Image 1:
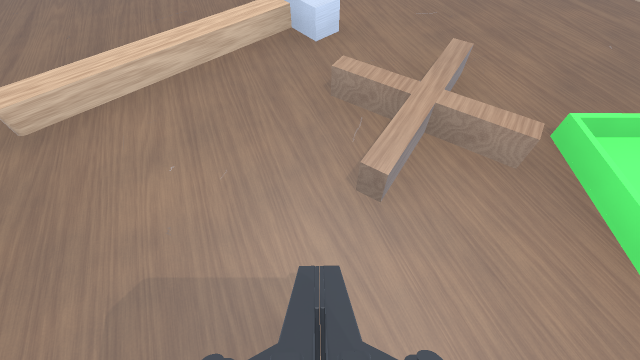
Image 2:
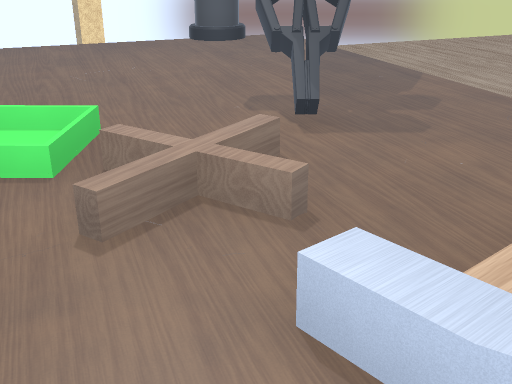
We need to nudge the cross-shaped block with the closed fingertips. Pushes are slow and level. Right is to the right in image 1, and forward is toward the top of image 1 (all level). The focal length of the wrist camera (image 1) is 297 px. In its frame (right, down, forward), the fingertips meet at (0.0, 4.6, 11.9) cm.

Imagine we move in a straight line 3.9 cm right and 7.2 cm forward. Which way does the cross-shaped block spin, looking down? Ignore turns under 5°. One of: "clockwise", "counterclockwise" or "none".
none

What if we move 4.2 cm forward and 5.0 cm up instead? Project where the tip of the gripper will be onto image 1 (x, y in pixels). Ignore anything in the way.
(319, 127)

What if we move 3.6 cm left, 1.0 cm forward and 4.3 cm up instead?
(201, 218)
